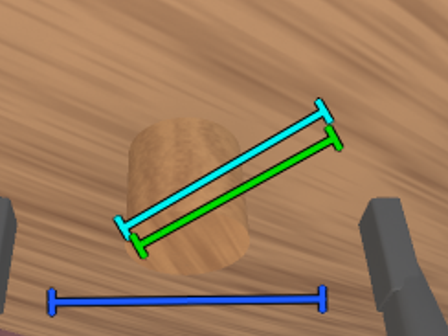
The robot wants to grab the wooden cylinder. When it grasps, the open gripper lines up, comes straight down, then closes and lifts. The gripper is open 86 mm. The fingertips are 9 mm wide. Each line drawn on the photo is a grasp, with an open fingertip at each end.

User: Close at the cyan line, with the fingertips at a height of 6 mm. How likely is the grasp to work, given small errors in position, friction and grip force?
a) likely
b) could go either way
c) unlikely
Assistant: a
